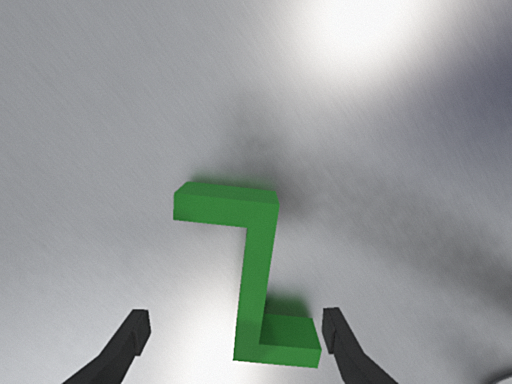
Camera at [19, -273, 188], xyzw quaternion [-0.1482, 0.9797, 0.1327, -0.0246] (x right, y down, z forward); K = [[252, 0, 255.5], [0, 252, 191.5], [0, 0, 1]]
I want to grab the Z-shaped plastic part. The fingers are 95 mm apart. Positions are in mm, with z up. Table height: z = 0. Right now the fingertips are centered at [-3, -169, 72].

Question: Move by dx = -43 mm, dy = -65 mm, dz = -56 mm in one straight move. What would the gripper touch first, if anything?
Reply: The Z-shaped plastic part

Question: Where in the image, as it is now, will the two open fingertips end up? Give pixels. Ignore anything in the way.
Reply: [257, 203] and [389, 203]

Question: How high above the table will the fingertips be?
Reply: 16 mm

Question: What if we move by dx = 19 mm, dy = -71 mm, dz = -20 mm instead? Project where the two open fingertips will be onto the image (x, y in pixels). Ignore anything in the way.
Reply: [155, 182] and [327, 181]

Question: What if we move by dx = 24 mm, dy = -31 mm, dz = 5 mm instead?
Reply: [110, 267] and [301, 265]

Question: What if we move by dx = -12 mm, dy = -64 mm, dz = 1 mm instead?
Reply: [199, 224] and [391, 223]

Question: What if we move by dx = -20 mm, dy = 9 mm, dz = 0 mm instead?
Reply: [182, 341] and [349, 340]
